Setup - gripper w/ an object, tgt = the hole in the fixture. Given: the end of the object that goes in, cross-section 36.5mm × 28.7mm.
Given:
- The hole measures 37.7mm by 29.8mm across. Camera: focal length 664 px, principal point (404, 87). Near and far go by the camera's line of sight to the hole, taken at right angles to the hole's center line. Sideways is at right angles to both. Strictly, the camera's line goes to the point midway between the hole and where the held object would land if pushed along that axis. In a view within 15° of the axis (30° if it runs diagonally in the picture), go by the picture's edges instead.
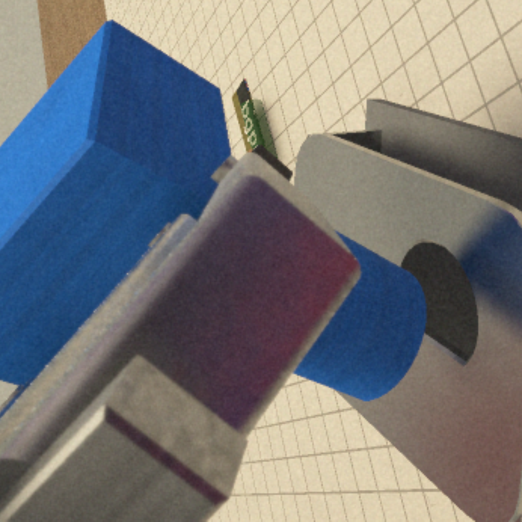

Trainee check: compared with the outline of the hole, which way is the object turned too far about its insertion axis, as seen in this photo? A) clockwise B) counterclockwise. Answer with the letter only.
A

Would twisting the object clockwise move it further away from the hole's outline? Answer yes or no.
Yes

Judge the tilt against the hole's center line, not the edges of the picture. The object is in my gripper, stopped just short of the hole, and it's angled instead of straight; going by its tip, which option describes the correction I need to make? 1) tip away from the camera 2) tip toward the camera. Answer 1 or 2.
2

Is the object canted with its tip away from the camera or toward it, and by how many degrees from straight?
Tip away from the camera, 16°

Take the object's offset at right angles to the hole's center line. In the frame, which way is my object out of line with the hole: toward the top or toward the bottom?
bottom

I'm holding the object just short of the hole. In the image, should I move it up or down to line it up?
up

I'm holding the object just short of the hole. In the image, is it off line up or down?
down

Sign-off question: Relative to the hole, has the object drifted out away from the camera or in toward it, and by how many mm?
In toward the camera, 2.5 mm

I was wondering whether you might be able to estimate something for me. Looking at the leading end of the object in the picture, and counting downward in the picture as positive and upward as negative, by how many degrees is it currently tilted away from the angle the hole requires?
+29°

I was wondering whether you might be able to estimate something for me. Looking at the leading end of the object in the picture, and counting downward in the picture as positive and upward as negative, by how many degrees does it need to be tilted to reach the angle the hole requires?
-29°
